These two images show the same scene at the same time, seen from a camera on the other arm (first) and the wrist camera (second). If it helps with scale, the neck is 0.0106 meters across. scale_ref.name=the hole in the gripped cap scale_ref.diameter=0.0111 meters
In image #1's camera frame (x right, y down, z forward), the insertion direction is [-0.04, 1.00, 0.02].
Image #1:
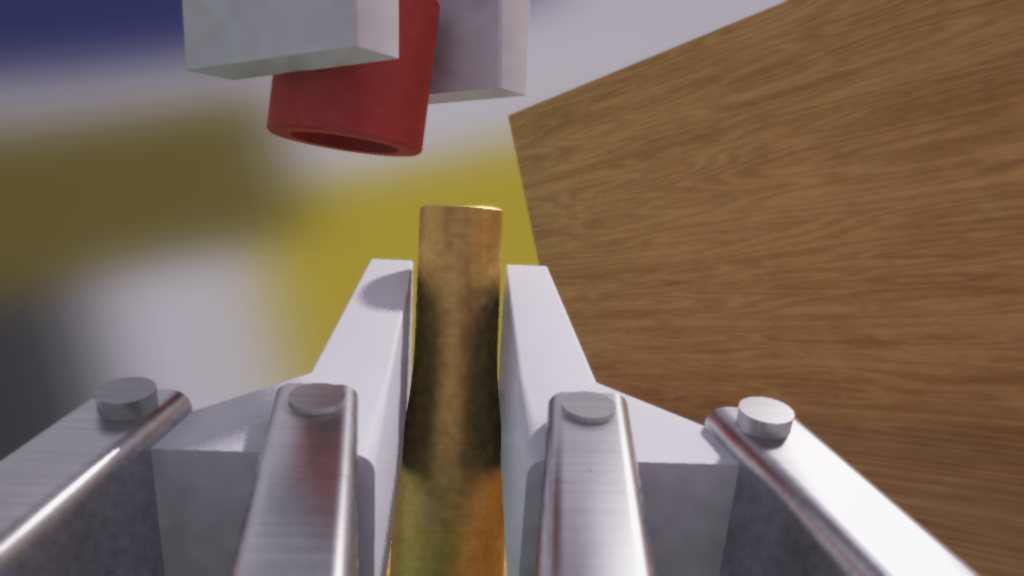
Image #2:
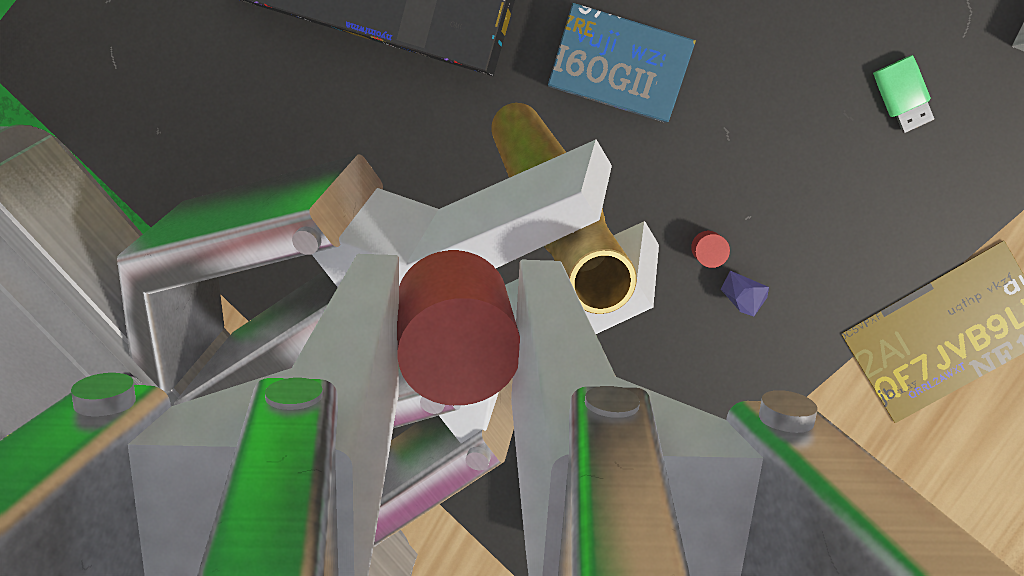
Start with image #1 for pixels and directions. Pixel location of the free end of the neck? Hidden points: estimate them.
x=461, y=208

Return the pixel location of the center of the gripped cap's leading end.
x=345, y=143

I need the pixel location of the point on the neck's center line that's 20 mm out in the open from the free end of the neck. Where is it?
x=468, y=50

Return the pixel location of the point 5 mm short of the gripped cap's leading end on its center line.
x=351, y=94

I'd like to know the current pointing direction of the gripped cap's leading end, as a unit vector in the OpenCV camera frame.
[-0.13, 0.99, 0.03]

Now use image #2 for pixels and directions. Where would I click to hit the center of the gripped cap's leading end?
x=451, y=299

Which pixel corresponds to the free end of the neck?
x=602, y=282

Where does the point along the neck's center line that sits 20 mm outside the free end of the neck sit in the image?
x=633, y=338

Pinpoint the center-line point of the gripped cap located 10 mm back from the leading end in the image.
x=457, y=333

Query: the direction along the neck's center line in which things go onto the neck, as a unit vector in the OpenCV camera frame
[-0.10, -0.37, 0.93]

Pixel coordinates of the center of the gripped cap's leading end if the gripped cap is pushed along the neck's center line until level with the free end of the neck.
x=450, y=287

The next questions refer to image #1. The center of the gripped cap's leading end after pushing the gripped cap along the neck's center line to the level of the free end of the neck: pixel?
x=343, y=189

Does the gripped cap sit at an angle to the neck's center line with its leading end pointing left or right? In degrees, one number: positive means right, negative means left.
-5

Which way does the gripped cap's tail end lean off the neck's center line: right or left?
right

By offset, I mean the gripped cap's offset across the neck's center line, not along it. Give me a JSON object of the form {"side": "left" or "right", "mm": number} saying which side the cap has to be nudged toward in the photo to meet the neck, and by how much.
{"side": "right", "mm": 13.4}

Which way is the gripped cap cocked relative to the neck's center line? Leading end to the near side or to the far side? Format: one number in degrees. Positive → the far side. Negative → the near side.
1

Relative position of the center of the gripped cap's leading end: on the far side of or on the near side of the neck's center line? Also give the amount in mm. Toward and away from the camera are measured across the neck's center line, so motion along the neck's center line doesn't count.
18.5 mm to the near side

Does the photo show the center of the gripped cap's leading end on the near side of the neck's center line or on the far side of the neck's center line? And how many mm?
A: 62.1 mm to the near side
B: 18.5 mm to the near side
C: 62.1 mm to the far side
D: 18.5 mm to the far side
B

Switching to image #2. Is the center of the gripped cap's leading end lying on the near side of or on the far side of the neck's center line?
near side

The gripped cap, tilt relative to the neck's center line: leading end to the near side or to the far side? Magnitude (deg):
5° to the near side
